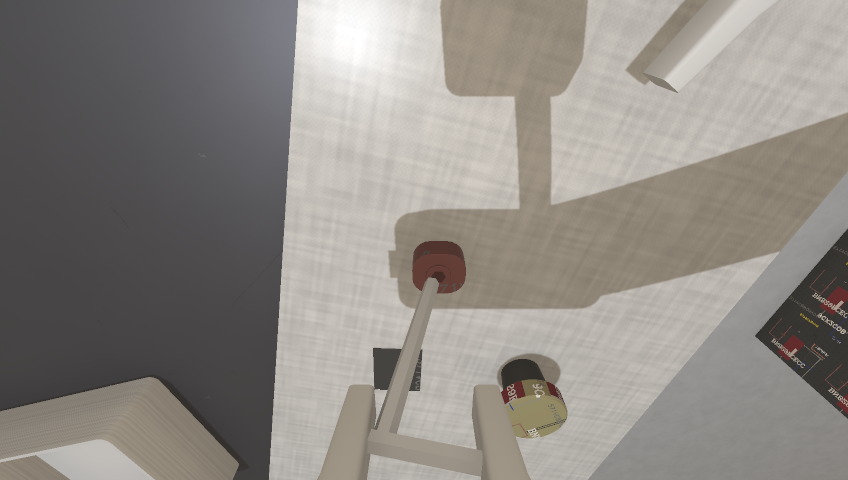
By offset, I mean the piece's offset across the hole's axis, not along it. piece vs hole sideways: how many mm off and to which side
3.4 mm, left

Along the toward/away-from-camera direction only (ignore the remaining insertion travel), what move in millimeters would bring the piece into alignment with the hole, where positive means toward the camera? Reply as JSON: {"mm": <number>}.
{"mm": -2.9}

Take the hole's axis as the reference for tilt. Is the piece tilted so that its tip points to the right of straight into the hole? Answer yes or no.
yes

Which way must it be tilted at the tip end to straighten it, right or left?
left

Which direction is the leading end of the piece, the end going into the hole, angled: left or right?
right
